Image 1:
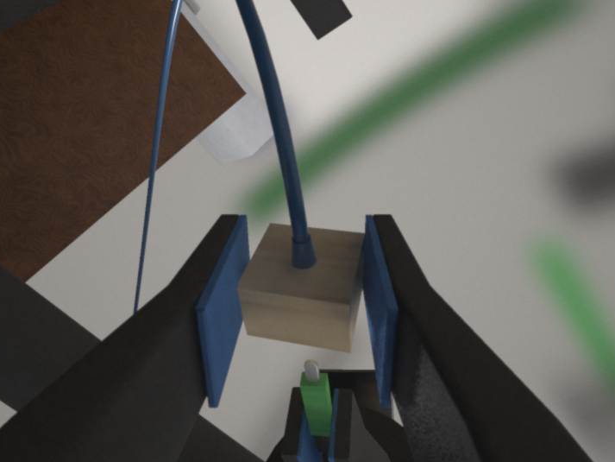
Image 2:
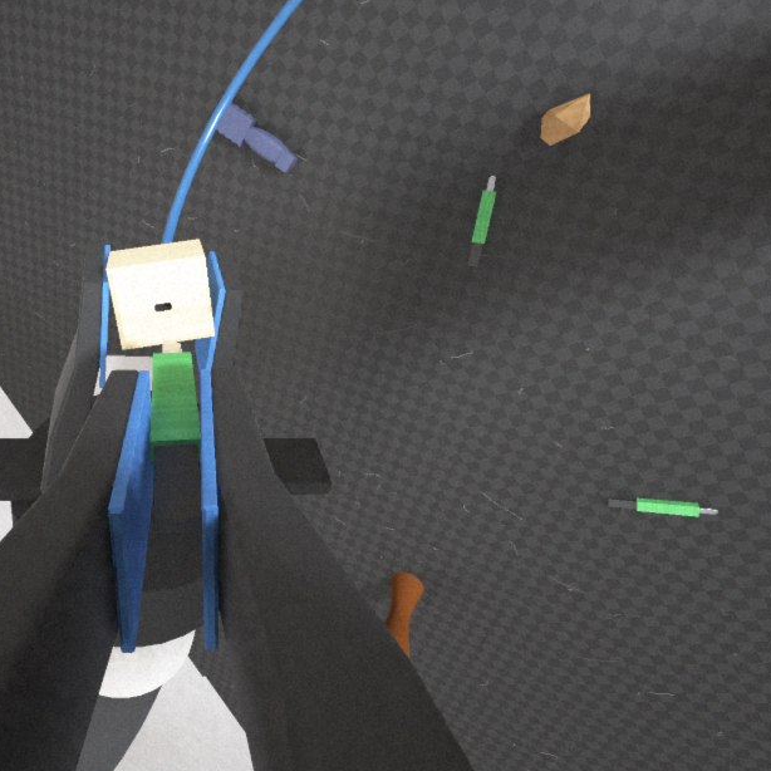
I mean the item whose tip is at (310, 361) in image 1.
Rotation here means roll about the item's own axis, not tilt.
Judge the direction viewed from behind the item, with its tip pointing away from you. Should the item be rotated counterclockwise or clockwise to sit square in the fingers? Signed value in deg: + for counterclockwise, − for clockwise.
0
